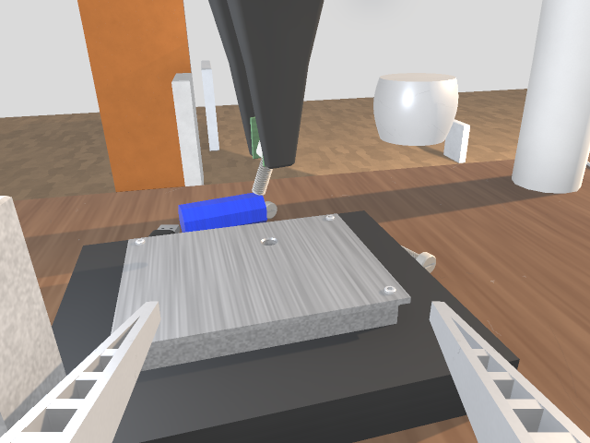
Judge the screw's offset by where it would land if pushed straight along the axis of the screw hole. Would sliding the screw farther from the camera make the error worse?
No
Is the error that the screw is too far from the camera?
No
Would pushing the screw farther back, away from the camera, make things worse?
No
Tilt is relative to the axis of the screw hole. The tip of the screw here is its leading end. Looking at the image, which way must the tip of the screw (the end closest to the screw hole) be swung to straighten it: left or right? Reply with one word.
right
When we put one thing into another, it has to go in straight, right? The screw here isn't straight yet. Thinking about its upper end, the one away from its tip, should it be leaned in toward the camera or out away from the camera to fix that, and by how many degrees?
Out away from the camera, 7.2 degrees.
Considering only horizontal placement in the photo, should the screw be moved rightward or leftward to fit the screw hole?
It should be moved rightward.
